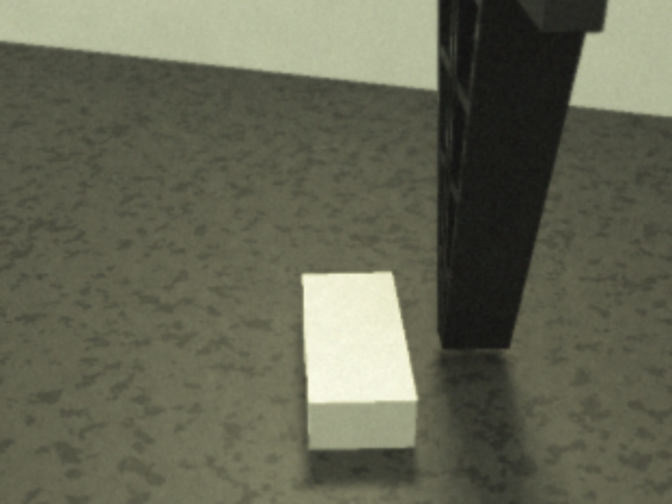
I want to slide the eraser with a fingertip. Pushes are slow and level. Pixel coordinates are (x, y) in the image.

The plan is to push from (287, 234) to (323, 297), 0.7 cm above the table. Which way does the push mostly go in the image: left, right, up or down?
down

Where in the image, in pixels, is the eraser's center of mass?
(353, 353)

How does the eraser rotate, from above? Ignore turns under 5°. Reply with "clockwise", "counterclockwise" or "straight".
straight
